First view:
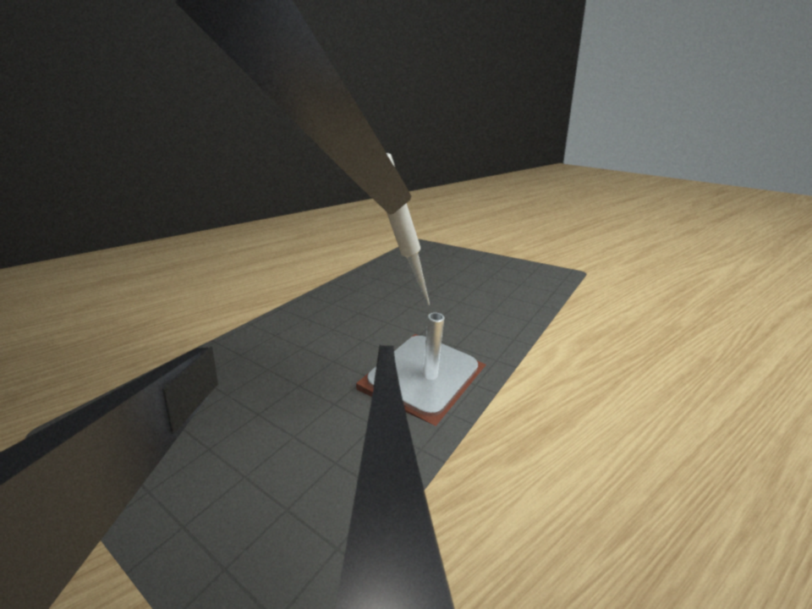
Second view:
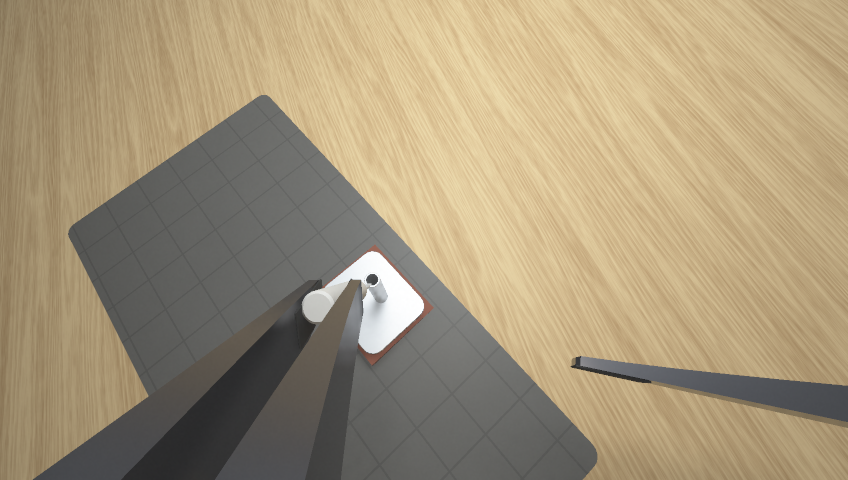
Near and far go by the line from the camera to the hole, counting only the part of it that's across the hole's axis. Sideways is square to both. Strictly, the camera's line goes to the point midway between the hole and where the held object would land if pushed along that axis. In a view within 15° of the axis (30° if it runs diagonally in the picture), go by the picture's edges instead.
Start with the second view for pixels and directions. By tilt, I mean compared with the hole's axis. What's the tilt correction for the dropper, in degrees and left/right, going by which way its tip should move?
12° left

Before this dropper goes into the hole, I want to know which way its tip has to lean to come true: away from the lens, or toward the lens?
Toward the lens

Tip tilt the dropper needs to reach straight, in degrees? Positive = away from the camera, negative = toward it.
-17°

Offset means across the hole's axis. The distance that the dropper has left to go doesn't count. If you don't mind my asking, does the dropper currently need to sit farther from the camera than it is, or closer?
farther

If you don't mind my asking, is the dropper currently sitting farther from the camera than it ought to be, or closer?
closer

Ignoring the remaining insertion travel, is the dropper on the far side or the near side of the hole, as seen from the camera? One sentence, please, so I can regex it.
It is on the near side.
